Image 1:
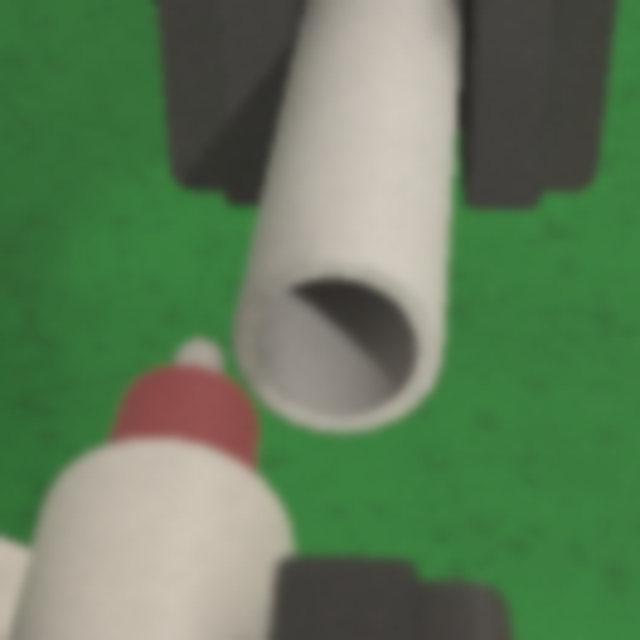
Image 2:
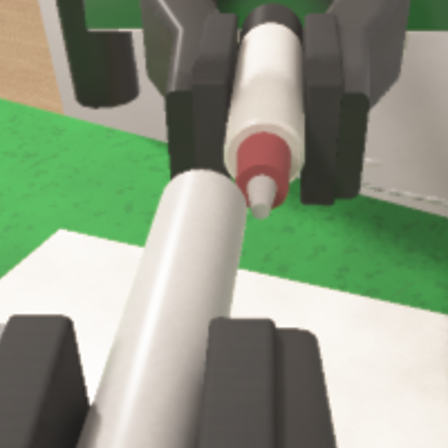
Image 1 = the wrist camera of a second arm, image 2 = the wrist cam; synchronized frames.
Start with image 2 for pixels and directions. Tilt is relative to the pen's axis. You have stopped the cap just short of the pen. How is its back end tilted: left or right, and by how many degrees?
Left, 2.2°
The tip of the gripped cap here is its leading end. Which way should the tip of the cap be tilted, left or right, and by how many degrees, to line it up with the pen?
Left, 2.2 degrees
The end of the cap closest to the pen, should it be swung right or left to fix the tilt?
It should be swung left.
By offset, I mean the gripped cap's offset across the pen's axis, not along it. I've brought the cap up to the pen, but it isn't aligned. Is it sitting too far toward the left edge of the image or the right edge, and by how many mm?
The left edge, 7.2 mm
